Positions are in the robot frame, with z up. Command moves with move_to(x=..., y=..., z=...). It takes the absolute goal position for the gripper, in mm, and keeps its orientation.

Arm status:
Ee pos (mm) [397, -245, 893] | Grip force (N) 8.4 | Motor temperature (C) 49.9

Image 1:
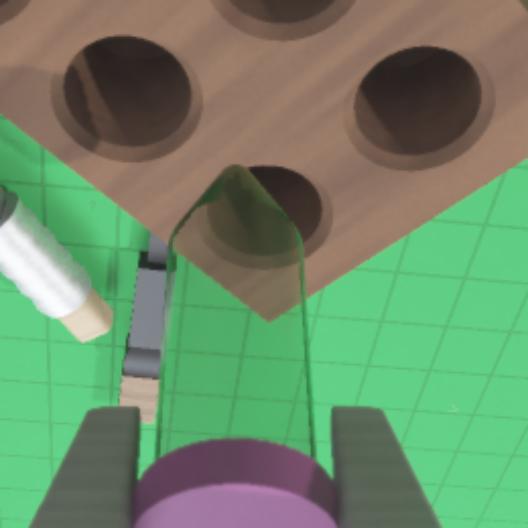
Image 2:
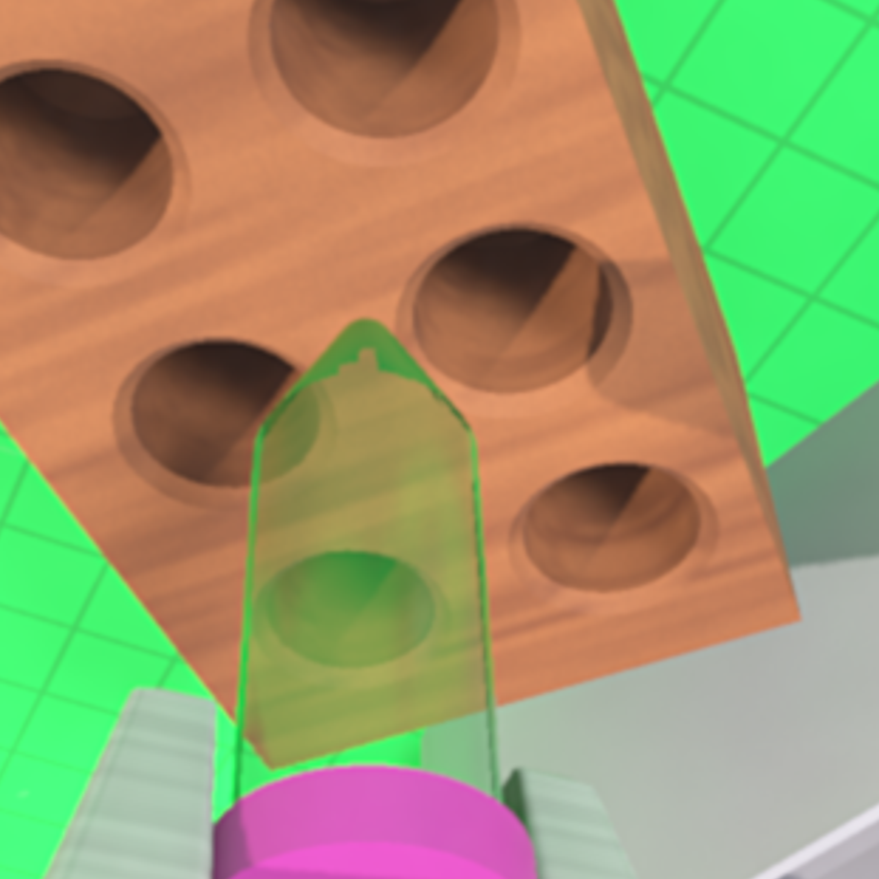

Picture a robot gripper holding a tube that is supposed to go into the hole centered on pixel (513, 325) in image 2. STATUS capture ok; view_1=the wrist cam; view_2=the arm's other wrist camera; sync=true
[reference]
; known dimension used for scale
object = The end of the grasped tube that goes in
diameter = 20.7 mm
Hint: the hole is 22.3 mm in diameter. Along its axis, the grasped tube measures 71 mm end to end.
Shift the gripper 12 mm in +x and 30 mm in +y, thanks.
move_to(x=409, y=-215, z=893)

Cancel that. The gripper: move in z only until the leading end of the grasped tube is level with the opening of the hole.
move_to(x=397, y=-245, z=877)
